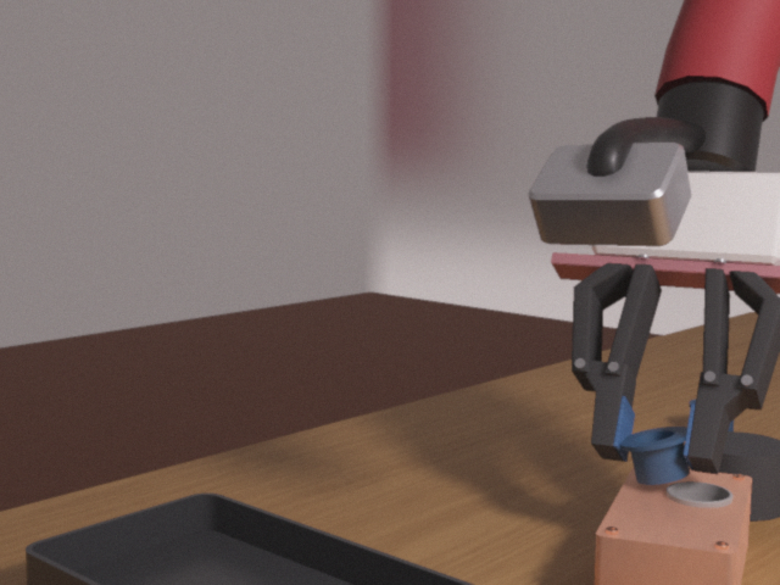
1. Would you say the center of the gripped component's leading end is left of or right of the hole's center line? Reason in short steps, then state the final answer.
Bottom at (663, 476), hole at (699, 491)
Gap along the axis ≈ 2.9 mm
Pushed straight in, it lands at (663, 483)
Its miss has a component of 36.8 px left
Scale that way ≈ 2.44 px/mm
Offset = 36.8 / 2.44 = 15.1 mm
Final answer: Left
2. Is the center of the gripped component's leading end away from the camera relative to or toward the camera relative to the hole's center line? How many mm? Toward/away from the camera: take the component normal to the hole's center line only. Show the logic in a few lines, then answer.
Bottom at (663, 476), hole at (699, 491)
Gap along the axis ≈ 2.9 mm
Pushed straight in, it lands at (663, 483)
Its miss has a component of 5.2 px away from the camera
Scale that way ≈ 0.73 px/mm
Offset = 5.2 / 0.73 = 7.1 mm
Final answer: 7.1 mm away
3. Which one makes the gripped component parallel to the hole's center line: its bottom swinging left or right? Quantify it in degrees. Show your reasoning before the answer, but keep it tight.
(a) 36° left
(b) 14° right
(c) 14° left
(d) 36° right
Bottom at (663, 476)
10 mm back along its center line: (658, 453)
If it were straight, that would be at (664, 453)
The difference has a component of 5.9 px left
At about 2.41 px/mm, that's 5.9 / 2.41 = 2.4 mm
Its rear end leans asin(2.4 / 10) = 14° that way, so its bottom points right
Final answer: c
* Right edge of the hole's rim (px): (729, 494)
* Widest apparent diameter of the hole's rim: 61 px
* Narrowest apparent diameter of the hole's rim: 18 px
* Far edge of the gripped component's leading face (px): (664, 469)
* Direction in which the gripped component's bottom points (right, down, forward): [0.22, 0.97, 0.06]
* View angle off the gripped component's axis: 75°
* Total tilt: 14°
